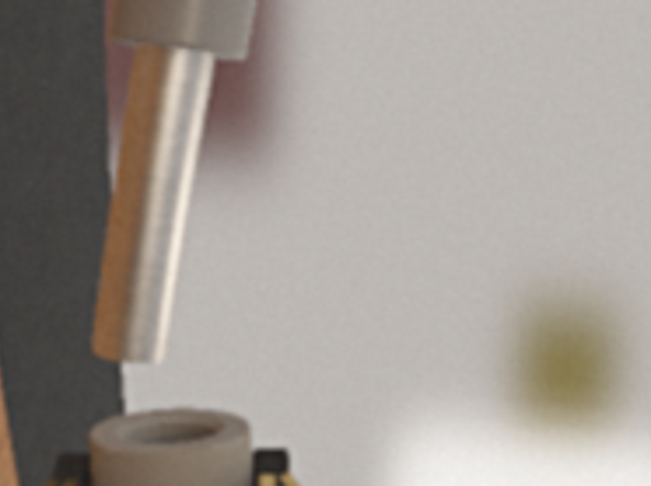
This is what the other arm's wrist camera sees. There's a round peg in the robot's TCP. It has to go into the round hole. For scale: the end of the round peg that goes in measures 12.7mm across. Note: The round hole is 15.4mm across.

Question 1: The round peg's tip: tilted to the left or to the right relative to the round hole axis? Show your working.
Tip at (128, 352)
50 mm back along its center line: (173, 59)
If it were straight, that would be at (116, 58)
The difference has a component of 57.4 px to the right
At about 6.2 px/mm, that's 57.4 / 6.2 = 9.3 mm
Its tail end leans asin(9.3 / 50) = 11° that way, so its tip points to the left
Answer: left
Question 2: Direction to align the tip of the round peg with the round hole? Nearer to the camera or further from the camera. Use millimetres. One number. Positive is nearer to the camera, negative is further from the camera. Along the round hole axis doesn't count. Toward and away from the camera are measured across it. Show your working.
Tip at (128, 352), round hole at (170, 427)
Gap along the axis ≈ 10.7 mm
Pushed straight in, it lands at (132, 412)
Its miss has a component of 17.9 px further from the camera
Scale that way ≈ 1.54 px/mm
Offset = 17.9 / 1.54 = 11.6 mm
Answer: +11.6
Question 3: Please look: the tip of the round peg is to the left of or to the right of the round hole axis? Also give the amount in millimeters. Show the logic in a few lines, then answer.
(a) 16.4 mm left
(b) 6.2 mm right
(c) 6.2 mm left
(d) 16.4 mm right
Tip at (128, 352), round hole at (170, 427)
Gap along the axis ≈ 10.7 mm
Pushed straight in, it lands at (132, 412)
Its miss has a component of 36.8 px to the left
Scale that way ≈ 5.94 px/mm
Offset = 36.8 / 5.94 = 6.2 mm
Answer: c
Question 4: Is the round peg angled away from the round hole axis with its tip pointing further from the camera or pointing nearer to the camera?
further
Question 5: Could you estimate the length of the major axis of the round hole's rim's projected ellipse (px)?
94
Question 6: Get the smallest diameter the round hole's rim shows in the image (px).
25
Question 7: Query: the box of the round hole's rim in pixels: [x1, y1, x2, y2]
[122, 415, 217, 441]
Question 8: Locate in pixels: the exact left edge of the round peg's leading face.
(91, 347)
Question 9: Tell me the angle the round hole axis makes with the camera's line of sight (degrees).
74
